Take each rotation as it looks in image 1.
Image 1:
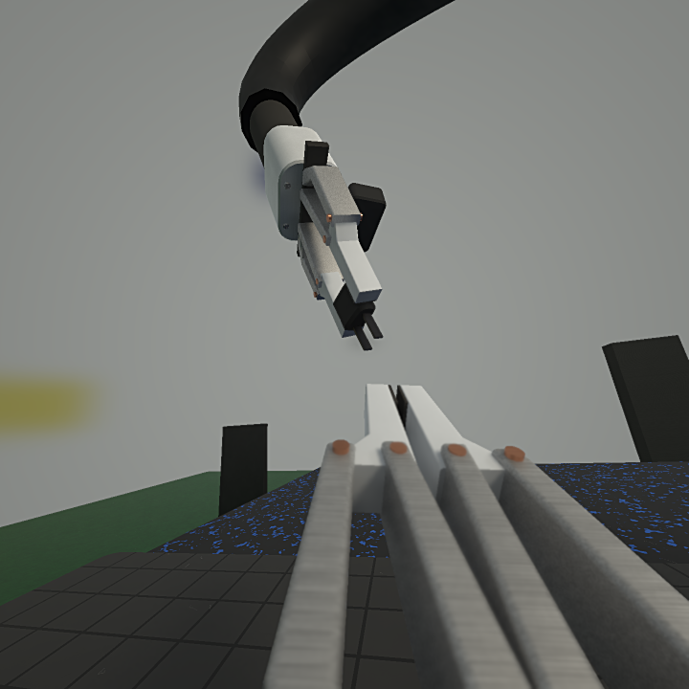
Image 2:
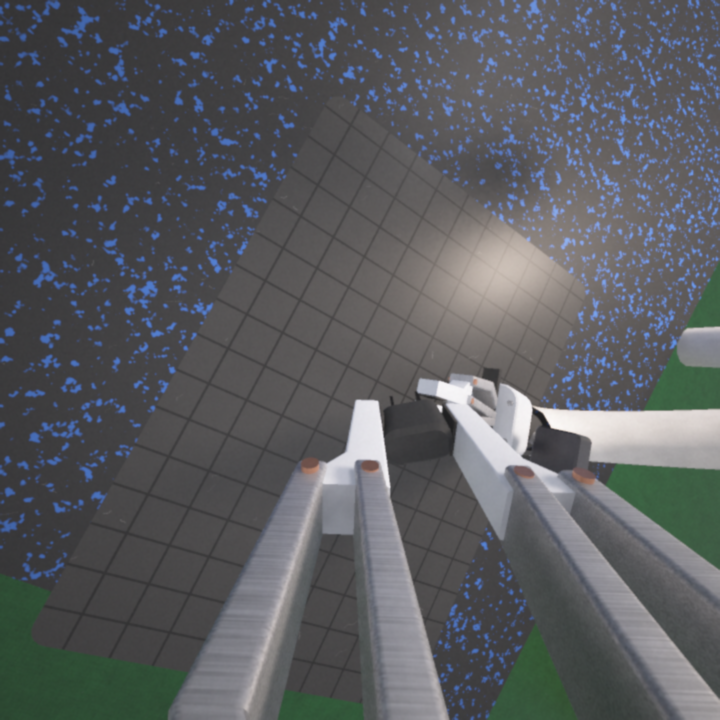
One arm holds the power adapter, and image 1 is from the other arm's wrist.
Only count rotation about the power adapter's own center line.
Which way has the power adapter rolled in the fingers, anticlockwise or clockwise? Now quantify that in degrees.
14.8° clockwise
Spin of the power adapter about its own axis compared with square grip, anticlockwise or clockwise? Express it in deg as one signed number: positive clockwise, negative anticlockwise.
14.8
